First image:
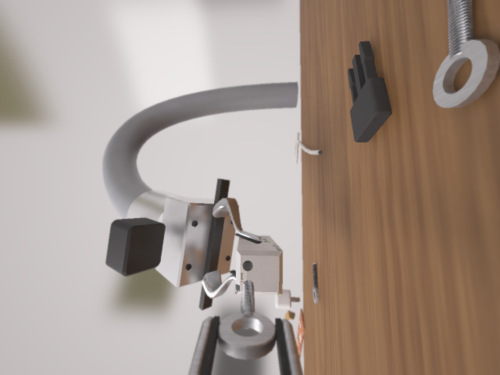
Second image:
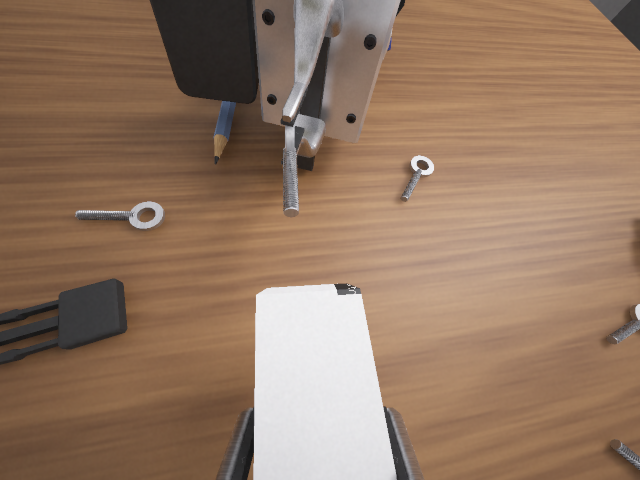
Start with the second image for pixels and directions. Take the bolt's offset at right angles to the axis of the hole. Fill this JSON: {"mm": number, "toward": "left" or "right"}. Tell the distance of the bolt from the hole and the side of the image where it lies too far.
{"mm": 1.5, "toward": "right"}
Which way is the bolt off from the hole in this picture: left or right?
right
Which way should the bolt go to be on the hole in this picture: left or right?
left
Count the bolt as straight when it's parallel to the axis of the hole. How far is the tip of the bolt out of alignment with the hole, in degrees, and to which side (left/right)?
2 degrees, left
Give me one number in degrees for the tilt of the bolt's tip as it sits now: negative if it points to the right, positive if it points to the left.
+2°
